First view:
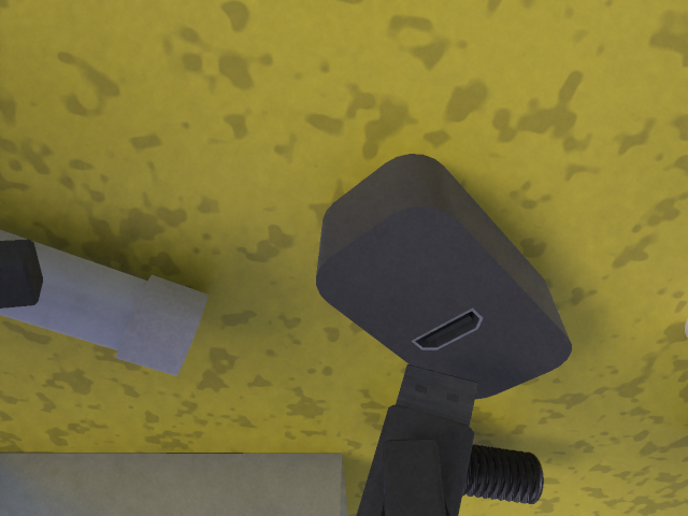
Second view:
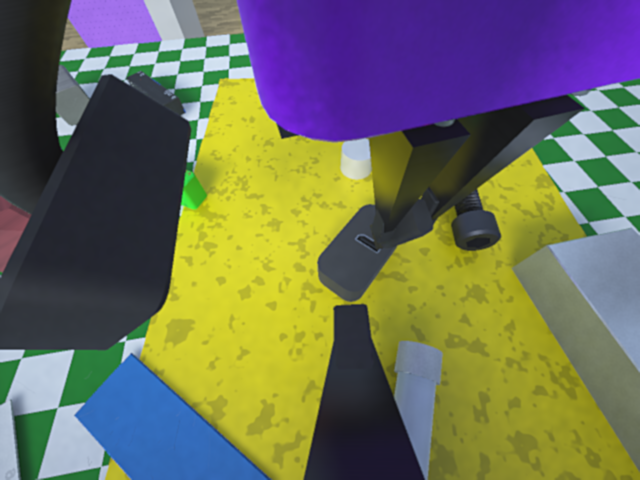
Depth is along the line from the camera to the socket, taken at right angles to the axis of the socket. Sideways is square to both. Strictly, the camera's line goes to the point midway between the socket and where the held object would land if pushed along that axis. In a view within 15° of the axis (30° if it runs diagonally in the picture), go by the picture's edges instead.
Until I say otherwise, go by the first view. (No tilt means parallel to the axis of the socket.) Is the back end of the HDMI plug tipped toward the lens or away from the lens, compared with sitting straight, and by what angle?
Away from the lens, 13.9°

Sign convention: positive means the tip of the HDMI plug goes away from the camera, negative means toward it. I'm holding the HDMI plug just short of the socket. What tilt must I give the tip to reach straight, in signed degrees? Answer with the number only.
13.9

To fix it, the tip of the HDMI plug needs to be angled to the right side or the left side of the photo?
It needs to be angled to the left side.

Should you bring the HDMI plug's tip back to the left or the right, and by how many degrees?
The left, 21.2°

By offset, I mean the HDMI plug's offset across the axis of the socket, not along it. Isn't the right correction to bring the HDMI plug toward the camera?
Yes

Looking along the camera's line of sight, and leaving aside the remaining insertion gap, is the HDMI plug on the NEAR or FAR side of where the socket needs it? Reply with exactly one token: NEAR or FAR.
FAR

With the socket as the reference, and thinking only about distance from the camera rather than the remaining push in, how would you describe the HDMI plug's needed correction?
Closer to the camera

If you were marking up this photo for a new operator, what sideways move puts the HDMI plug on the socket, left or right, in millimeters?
Right, 2.8 mm

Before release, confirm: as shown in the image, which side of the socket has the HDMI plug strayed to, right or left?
Left

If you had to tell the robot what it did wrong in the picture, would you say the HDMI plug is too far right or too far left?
I'd say it's too far left.

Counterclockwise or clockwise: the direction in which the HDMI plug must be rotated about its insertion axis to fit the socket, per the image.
counterclockwise

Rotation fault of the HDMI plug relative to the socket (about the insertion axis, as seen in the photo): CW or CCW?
CW
